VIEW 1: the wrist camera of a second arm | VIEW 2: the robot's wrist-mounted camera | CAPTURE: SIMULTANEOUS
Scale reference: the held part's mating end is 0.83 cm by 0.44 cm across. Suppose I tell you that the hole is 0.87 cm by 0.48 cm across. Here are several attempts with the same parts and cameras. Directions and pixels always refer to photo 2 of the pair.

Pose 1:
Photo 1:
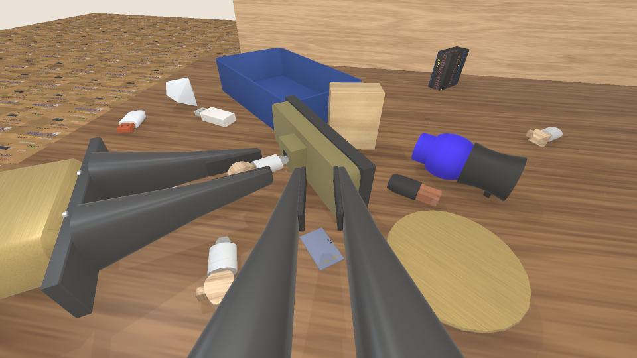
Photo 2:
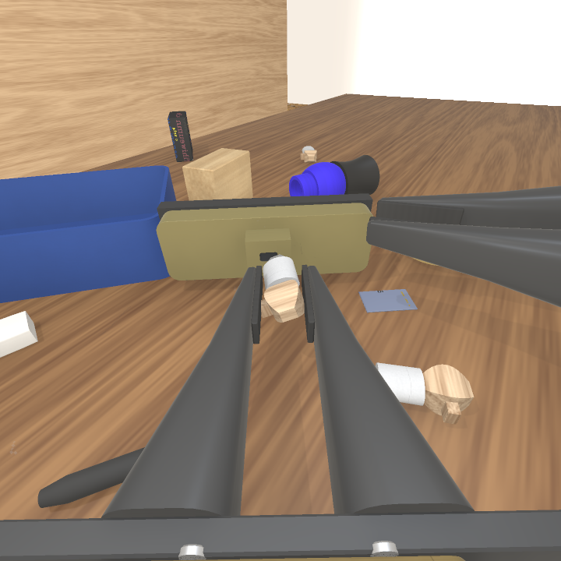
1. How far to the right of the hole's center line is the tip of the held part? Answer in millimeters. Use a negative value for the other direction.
4
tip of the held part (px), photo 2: (276, 258)

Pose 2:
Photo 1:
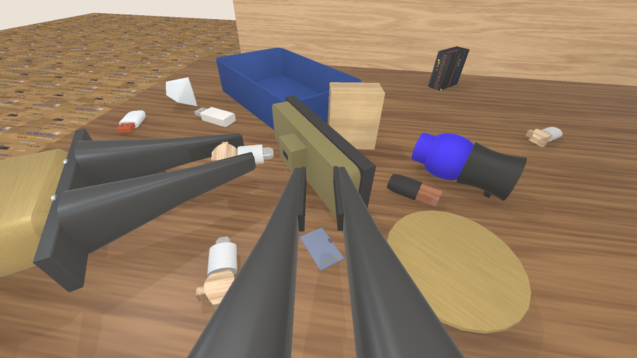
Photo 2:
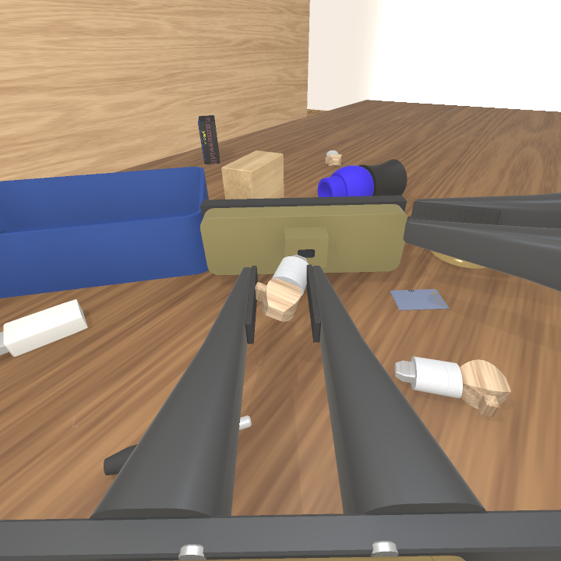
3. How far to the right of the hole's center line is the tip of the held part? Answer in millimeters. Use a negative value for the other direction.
-3
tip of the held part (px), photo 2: (300, 258)

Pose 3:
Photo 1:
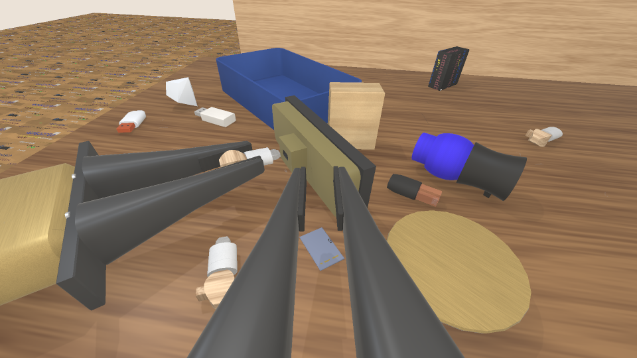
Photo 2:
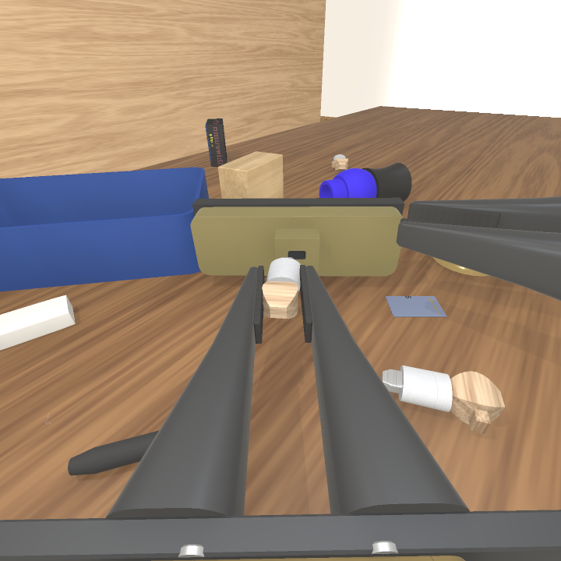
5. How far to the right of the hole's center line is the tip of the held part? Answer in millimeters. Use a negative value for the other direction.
-5
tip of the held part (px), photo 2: (286, 259)

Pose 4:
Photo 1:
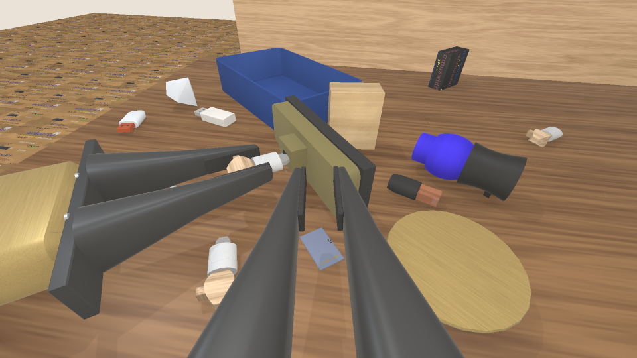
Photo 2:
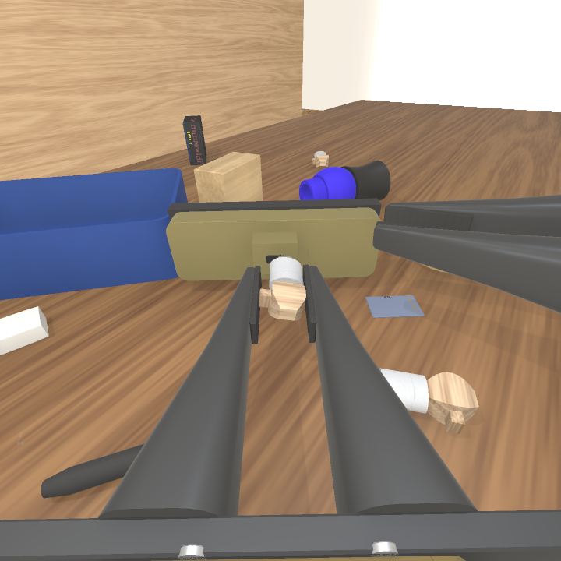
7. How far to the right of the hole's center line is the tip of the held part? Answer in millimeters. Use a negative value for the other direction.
5
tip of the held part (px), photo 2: (285, 258)

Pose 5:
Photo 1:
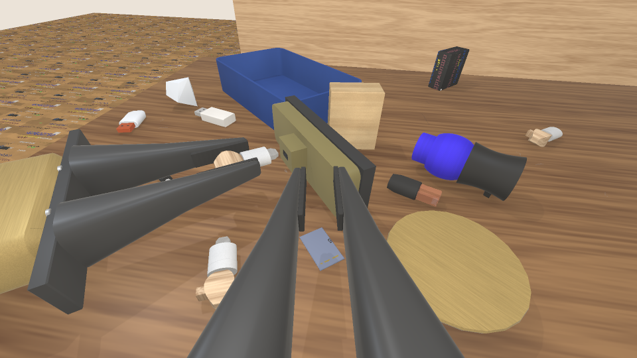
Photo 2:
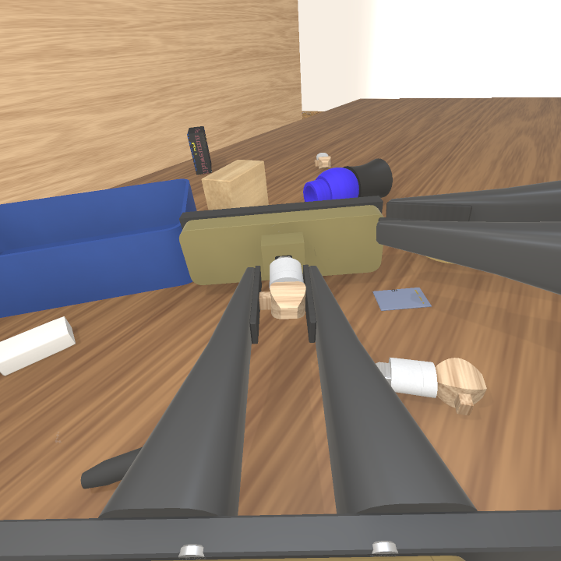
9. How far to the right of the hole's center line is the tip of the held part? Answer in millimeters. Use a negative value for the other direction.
0
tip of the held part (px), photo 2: (284, 259)

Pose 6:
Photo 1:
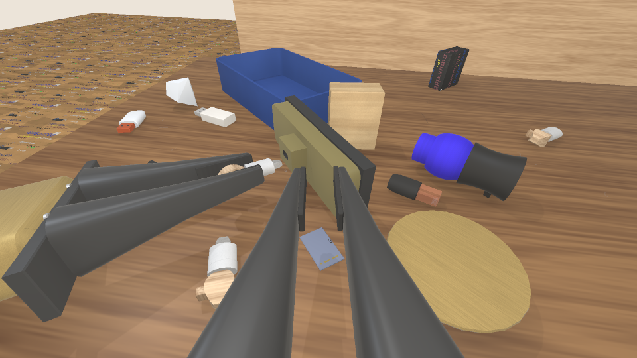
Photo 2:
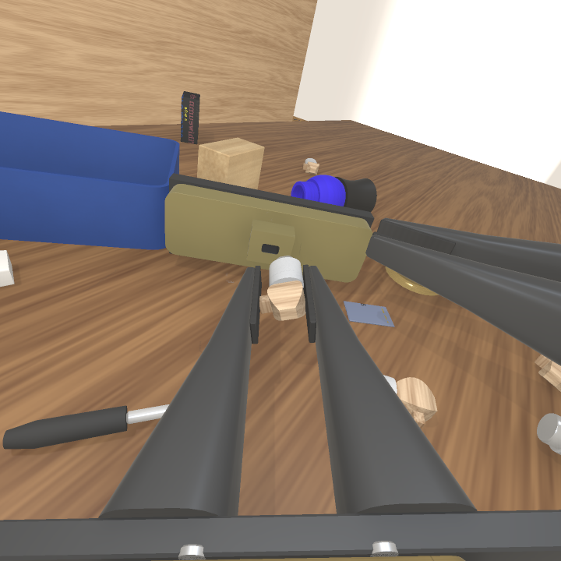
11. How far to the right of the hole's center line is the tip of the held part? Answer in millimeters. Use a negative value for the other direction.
7
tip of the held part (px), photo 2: (284, 258)
